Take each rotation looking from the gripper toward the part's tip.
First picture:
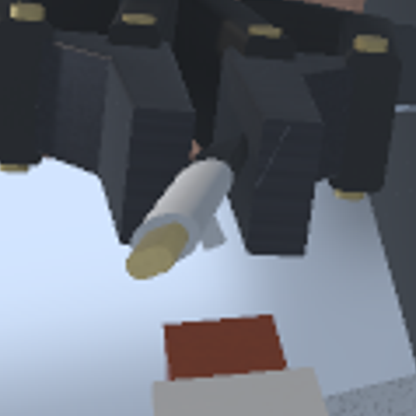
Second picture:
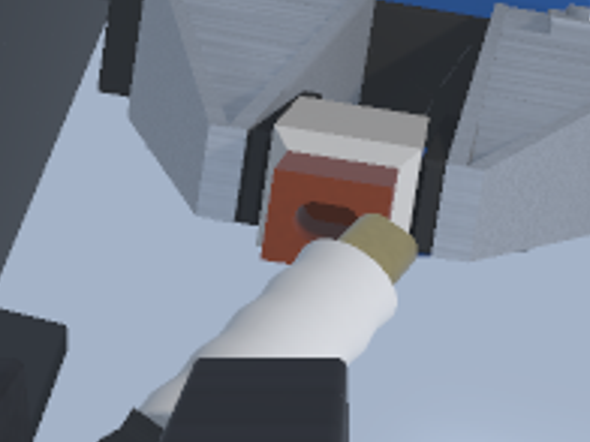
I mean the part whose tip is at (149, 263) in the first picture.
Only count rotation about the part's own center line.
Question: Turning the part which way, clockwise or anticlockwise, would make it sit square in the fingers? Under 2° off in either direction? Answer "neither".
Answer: anticlockwise
